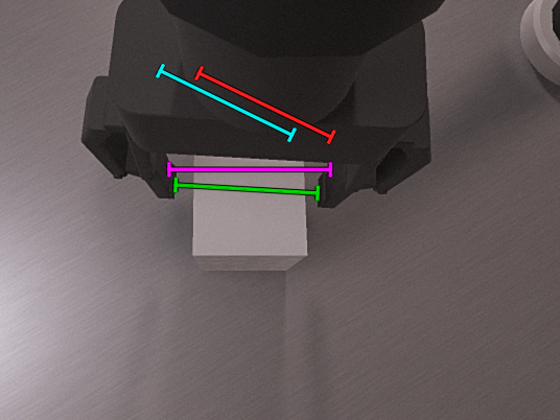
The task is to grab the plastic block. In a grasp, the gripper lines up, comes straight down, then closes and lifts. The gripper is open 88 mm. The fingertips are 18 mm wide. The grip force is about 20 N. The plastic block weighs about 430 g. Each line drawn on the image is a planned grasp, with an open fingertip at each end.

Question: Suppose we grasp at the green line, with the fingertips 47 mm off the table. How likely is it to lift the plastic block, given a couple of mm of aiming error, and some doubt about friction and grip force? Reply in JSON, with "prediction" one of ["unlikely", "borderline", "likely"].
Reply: {"prediction": "likely"}
